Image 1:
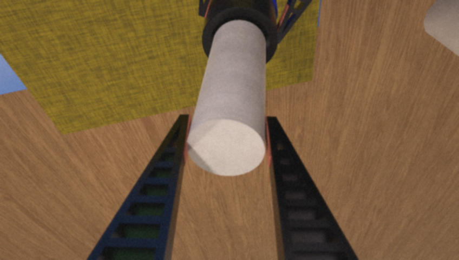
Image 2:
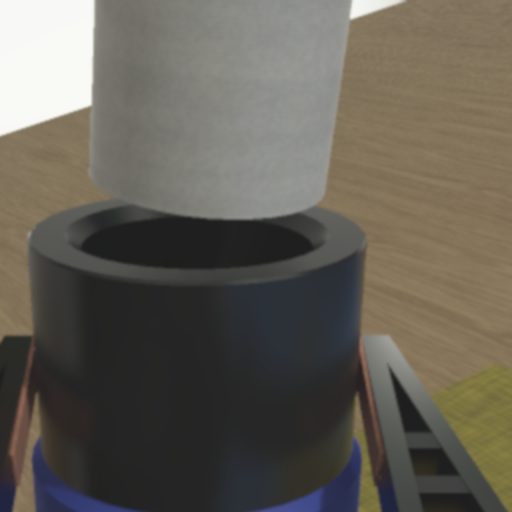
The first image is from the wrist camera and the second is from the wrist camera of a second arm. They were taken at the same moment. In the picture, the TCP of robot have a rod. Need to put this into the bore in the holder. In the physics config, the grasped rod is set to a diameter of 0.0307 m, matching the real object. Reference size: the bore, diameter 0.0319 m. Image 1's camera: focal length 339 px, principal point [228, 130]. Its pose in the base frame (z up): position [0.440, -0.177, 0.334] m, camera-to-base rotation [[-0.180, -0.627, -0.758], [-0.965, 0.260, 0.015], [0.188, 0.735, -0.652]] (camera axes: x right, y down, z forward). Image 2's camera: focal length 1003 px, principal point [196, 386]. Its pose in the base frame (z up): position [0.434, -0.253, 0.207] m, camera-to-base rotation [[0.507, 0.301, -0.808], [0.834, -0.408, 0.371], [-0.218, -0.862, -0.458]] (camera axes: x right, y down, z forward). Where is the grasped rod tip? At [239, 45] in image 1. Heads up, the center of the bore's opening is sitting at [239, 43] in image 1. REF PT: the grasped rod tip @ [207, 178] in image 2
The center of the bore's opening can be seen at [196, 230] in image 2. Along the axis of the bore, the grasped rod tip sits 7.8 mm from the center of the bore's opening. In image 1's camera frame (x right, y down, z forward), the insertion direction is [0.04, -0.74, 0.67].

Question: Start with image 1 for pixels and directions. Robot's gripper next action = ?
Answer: Swing the rod's back end 3 degrees to the right and 6 degrees away from the viewer, pivoting on its tip. Move the rod 3 mm away from the viewer. Then slide it straight in.
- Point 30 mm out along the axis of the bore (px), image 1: [238, 74]
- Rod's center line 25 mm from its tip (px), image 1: [236, 68]
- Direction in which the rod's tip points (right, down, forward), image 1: [0.09, -0.66, 0.75]
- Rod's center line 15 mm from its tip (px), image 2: [217, 59]
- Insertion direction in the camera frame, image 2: [0.00, 0.92, 0.40]
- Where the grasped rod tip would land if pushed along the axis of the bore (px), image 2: [206, 236]
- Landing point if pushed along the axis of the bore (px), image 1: [239, 38]
